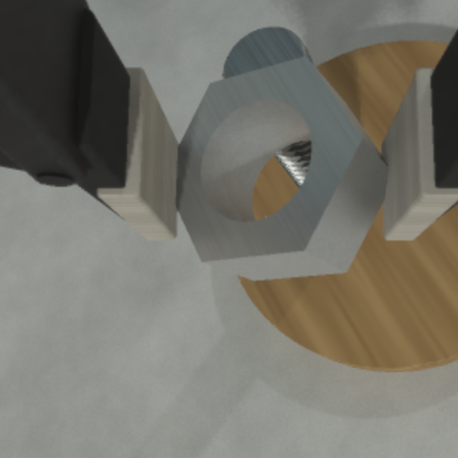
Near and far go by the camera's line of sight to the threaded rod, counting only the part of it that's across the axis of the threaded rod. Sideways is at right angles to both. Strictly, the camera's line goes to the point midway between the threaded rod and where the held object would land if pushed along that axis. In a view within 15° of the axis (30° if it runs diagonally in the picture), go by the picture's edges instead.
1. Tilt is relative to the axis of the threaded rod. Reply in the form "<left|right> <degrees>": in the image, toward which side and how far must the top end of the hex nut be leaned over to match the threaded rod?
right 10
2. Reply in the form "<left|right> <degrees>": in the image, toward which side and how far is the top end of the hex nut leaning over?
left 10
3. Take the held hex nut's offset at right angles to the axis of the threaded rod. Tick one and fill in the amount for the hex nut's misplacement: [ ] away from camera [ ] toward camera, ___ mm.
Toward camera, 41 mm
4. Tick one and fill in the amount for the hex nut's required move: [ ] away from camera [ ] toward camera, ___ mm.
Away from camera, 41 mm
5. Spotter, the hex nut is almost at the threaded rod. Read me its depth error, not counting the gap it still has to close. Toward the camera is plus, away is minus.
+41 mm
